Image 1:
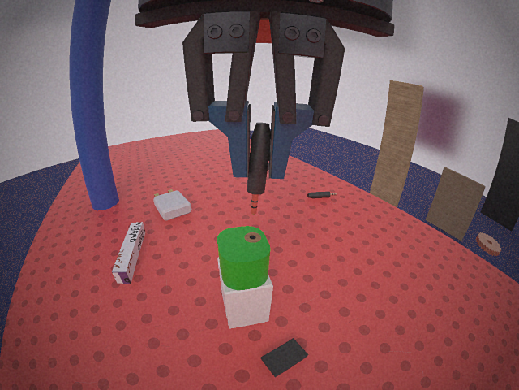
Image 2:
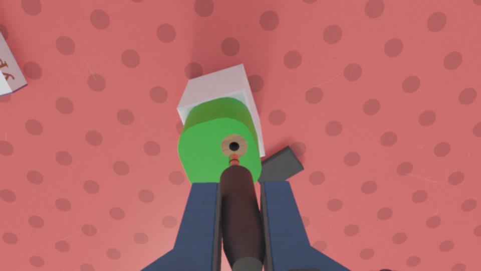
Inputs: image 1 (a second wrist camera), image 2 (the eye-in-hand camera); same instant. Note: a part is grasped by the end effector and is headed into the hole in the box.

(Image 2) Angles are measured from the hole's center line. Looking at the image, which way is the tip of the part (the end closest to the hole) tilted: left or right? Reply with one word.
left
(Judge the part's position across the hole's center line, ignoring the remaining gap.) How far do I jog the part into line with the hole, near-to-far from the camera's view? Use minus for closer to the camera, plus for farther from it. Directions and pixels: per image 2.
+3 mm
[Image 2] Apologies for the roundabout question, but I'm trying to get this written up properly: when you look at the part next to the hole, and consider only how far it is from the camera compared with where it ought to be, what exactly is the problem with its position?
It's too close to the camera
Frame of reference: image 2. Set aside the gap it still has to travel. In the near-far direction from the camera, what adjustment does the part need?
Move it farther from the camera.
